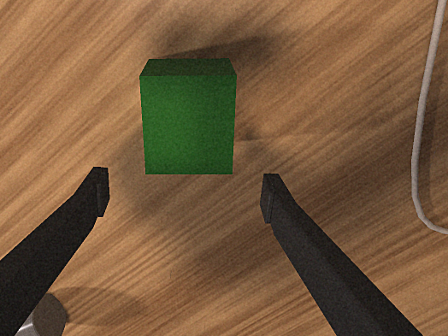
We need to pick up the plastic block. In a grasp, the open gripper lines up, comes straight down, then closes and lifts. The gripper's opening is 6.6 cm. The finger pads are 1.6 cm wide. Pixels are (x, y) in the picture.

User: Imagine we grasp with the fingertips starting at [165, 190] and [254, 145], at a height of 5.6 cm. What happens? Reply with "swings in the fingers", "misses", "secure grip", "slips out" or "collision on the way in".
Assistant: misses
